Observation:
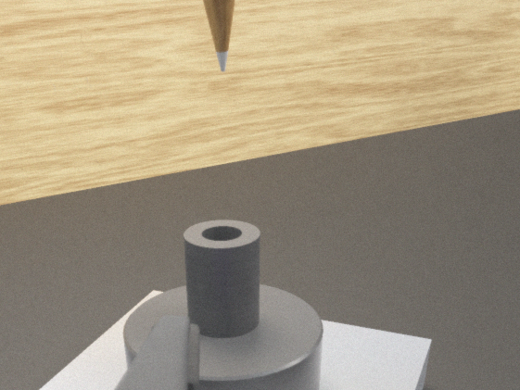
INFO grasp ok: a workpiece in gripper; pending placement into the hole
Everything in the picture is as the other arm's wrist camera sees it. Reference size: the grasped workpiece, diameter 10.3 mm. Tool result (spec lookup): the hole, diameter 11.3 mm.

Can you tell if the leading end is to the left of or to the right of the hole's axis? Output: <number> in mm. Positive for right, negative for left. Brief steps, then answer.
Leading end at (223, 71), hole at (221, 233)
Gap along the axis ≈ 41.6 mm
Pushed straight in, it lands at (226, 231)
Its miss has a component of 4.2 px right
Scale that way ≈ 3.6 px/mm
Offset = 4.2 / 3.6 = 1.2 mm
So: 1.2

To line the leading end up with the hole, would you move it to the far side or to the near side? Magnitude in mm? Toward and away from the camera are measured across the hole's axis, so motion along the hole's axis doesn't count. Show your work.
Leading end at (223, 71), hole at (221, 233)
Gap along the axis ≈ 41.6 mm
Pushed straight in, it lands at (226, 231)
Its miss has a component of 1.5 px to the far side
Scale that way ≈ 1.33 px/mm
Offset = 1.5 / 1.33 = 1.1 mm
So: 1.1 mm to the near side

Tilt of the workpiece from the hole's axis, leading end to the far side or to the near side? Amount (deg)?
11 degrees to the far side

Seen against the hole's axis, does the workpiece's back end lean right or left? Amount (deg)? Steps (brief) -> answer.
Leading end at (223, 71)
10 mm back along its center line: (220, 27)
If it were straight, that would be at (222, 25)
The difference has a component of 1.7 px left
At about 4.24 px/mm, that's 1.7 / 4.24 = 0.4 mm
Its back end leans asin(0.4 / 10) = 2° that way, so its leading end points right
So: 2 degrees left
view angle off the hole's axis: 69 degrees
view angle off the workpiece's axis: 71 degrees
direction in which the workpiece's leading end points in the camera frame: [0.08, 0.74, 0.67]
